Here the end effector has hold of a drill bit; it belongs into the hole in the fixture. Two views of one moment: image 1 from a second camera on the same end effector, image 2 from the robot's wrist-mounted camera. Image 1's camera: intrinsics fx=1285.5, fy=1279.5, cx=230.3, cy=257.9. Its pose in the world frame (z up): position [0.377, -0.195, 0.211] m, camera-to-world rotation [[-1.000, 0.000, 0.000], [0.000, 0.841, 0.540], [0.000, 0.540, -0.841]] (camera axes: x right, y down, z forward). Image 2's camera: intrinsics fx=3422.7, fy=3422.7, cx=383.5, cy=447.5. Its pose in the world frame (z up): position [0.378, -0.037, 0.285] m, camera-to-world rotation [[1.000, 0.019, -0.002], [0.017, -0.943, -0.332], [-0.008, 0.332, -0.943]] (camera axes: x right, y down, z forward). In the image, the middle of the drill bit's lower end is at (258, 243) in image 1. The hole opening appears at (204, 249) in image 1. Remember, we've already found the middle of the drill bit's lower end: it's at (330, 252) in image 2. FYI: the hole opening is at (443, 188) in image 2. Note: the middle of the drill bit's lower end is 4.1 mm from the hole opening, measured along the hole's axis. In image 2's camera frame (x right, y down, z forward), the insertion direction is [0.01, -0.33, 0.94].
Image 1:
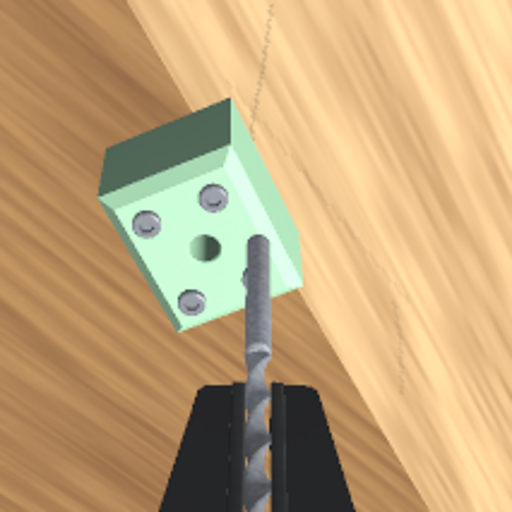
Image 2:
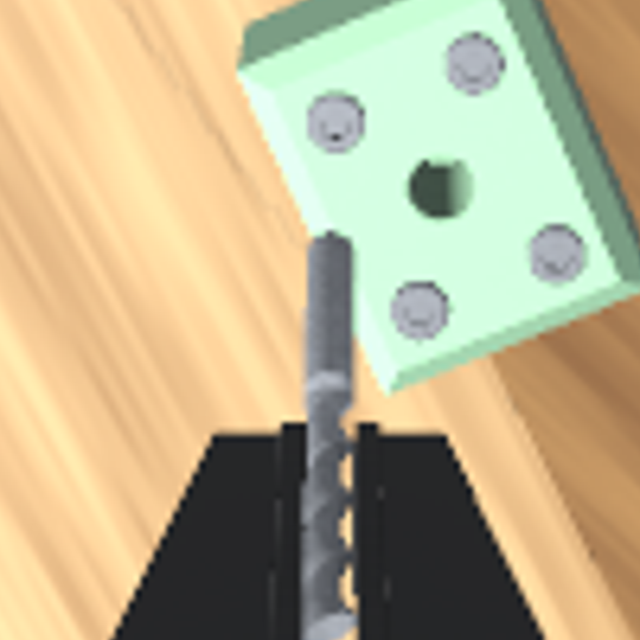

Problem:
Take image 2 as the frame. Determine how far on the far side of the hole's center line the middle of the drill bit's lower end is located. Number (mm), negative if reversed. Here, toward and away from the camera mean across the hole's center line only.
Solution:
4
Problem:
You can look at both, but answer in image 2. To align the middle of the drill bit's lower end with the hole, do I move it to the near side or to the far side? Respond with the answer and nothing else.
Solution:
near side
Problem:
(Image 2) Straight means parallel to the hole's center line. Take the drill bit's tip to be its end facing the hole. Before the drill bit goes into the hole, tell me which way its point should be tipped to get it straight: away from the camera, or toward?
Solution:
Away
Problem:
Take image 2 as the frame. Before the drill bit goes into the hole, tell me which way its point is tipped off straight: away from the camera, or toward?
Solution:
Toward
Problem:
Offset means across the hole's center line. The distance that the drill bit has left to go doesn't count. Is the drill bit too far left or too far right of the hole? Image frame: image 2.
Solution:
left
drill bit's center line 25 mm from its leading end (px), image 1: (258, 345)
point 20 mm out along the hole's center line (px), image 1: (201, 332)
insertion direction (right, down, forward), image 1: [0.00, -0.54, 0.84]
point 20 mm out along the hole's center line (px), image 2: (445, 270)
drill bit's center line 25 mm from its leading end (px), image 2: (330, 384)
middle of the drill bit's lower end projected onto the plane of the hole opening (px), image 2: (332, 236)
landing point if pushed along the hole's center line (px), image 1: (258, 227)
